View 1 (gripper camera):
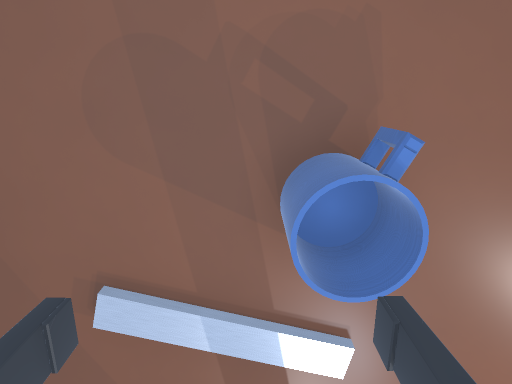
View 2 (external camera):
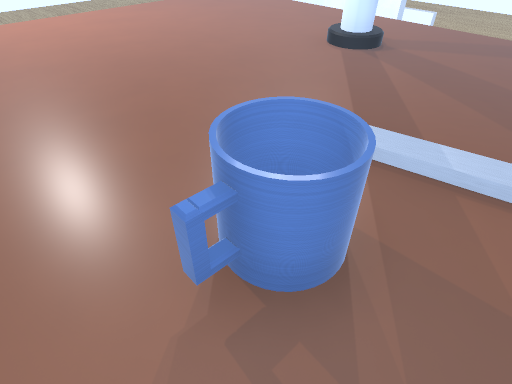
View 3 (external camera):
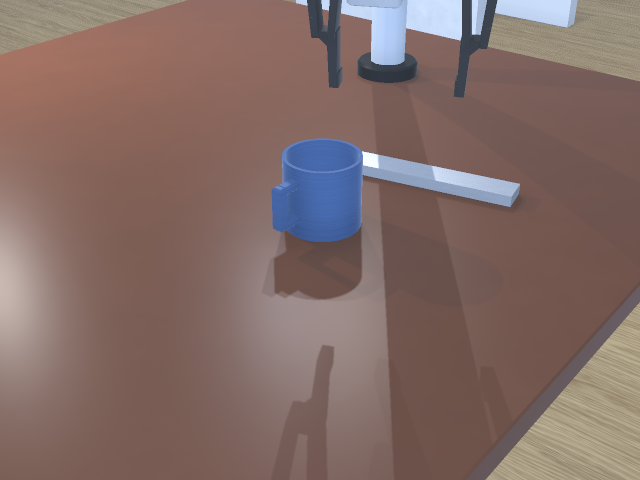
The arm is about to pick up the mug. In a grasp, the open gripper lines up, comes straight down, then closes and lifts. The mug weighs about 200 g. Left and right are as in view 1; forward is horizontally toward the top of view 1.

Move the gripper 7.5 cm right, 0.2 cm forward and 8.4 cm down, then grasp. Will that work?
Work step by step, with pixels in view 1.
Open fingertips: (271, 227) and (450, 226)
Their height above the table: 7.1 cm
Way in: clear.
The fingers overlap it by 0.7 cm from their tips.
Width at the pads: 8.1 cm
Once gripped, the pads press on it head-on.
Weight: about 200 g
Center of mass: (344, 209), 0.7 cm horizontally from the middle of where it's gripped
The pads can hold that.
Answer: Yes.
